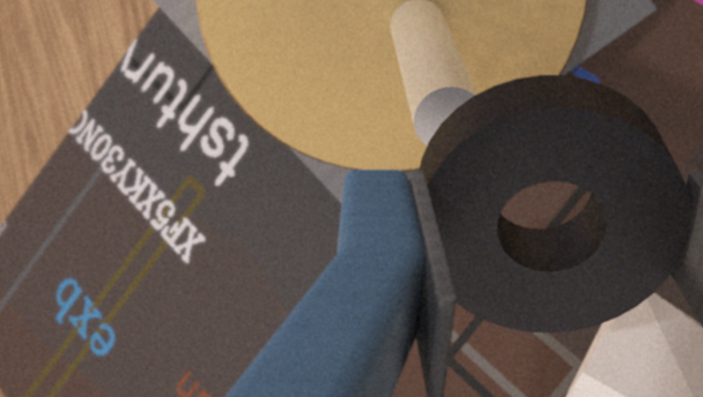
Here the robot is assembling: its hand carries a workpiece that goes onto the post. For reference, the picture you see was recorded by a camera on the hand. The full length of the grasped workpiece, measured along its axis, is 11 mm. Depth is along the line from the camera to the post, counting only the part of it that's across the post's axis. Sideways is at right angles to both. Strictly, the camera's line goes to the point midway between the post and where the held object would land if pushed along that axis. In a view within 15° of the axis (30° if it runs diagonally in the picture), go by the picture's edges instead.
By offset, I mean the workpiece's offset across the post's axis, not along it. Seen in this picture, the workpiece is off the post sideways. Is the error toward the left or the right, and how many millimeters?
Toward the right, 10 mm

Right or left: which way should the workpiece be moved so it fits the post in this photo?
left

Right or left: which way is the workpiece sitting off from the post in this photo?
right

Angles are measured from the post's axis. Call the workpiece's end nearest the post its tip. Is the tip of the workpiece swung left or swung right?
It's swung right.

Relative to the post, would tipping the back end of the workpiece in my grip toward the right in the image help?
Yes
